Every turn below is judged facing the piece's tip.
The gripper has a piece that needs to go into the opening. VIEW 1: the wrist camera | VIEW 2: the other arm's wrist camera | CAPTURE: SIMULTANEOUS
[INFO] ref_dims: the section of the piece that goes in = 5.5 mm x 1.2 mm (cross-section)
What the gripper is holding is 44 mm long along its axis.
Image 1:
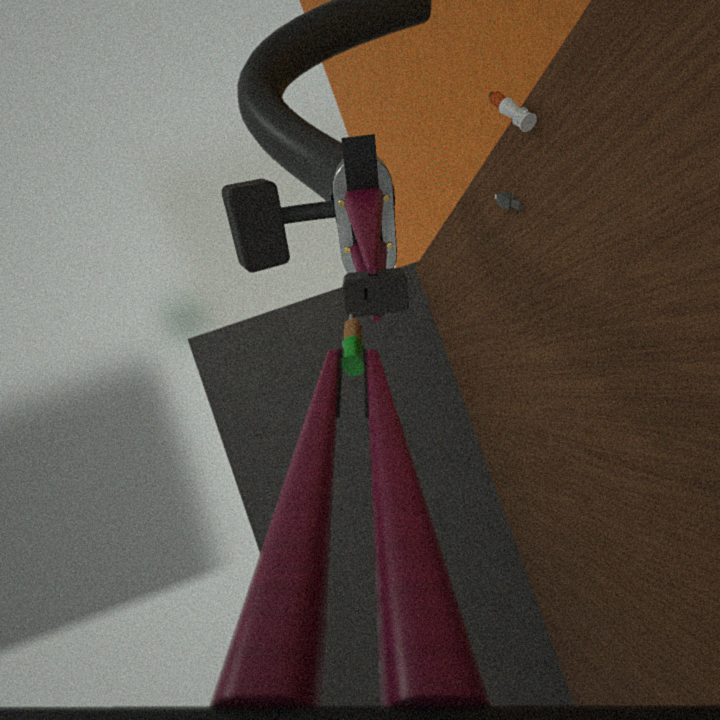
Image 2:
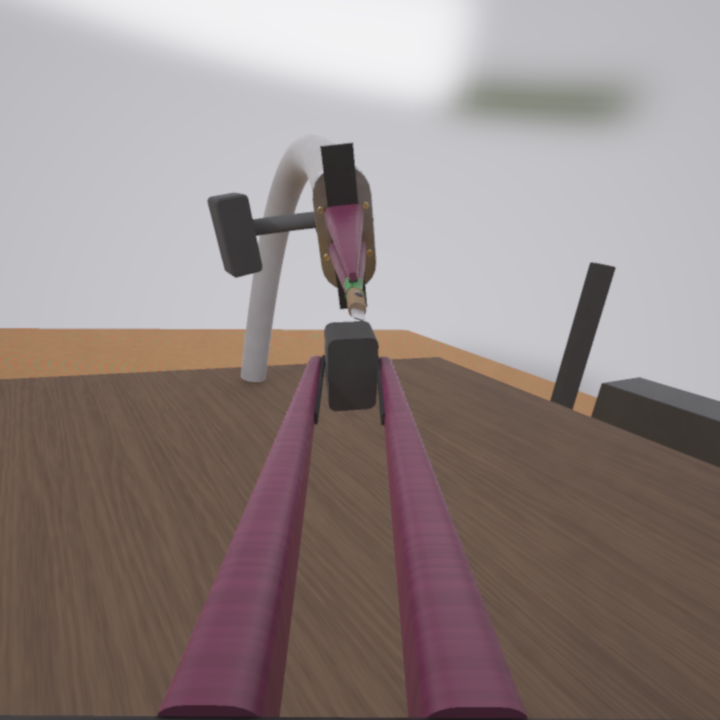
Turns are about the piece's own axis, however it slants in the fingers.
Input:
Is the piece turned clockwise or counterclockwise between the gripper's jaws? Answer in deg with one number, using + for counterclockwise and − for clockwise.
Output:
-25
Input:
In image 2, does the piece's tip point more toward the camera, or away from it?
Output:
toward
